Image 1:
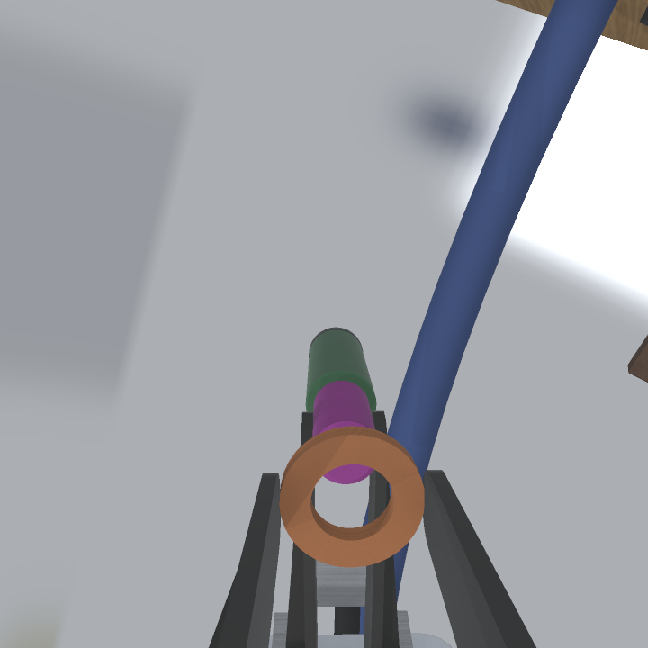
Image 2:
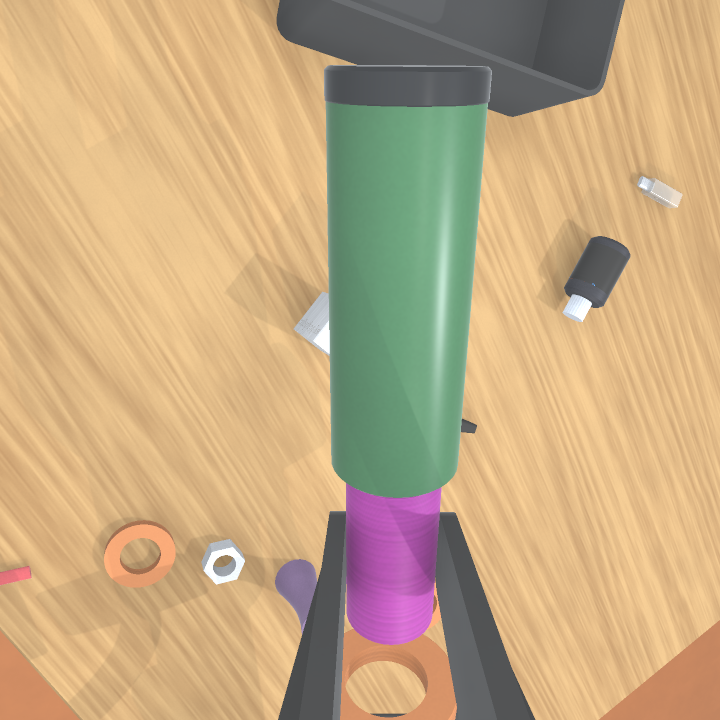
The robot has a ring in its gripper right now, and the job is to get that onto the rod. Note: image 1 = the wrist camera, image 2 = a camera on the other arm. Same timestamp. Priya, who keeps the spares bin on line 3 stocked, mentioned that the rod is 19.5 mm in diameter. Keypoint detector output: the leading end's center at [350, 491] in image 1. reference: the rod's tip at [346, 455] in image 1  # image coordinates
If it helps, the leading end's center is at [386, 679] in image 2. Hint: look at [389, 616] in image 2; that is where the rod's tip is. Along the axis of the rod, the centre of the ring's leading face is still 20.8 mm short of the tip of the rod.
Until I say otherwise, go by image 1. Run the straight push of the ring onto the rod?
Yes. It's lined up and straight, so slide it straight on.
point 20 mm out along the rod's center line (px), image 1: [349, 490]
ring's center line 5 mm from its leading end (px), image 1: [352, 501]
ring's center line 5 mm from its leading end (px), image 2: [385, 693]
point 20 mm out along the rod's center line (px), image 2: [387, 677]
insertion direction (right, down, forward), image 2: [0.01, -0.91, -0.42]
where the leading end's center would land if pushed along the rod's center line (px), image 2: [388, 615]
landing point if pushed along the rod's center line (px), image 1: [347, 455]
